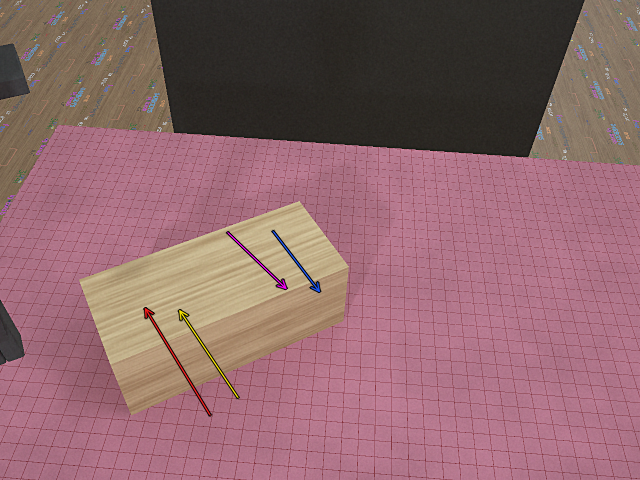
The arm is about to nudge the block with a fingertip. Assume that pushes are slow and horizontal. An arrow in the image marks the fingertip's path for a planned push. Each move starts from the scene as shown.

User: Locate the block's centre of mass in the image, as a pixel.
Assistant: (220, 301)

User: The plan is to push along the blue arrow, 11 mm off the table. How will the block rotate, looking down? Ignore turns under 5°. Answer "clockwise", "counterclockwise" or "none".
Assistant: clockwise

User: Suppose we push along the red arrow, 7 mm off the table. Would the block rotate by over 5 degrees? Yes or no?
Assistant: Yes
